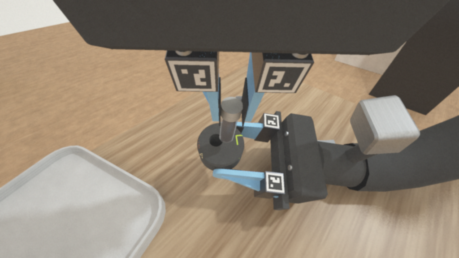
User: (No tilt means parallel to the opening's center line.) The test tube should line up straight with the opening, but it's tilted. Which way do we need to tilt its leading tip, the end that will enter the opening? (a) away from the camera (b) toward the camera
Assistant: a

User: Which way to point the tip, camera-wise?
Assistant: Away from the camera.

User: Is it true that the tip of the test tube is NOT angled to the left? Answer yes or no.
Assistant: no

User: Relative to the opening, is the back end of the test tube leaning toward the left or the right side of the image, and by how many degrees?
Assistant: Toward the right side, 3 degrees

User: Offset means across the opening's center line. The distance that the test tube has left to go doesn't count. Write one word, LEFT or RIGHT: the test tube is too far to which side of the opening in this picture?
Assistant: RIGHT

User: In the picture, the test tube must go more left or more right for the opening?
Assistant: More left

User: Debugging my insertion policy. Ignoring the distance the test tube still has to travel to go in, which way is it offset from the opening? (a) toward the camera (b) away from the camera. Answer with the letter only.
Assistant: a

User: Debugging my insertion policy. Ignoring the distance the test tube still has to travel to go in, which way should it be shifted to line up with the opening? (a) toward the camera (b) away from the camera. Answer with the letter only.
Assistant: b

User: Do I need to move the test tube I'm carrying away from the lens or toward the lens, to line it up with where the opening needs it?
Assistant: I need to move it away from the lens.
